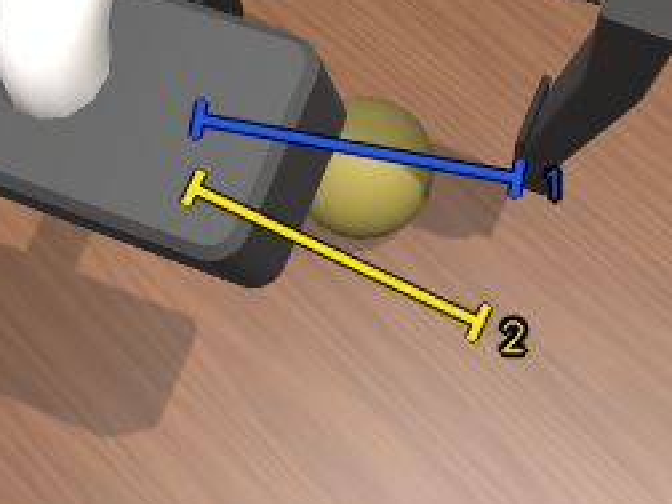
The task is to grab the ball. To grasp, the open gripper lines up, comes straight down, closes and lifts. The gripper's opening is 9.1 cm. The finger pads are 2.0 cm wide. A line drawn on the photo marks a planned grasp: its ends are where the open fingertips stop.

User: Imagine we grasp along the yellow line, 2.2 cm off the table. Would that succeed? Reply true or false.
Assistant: false
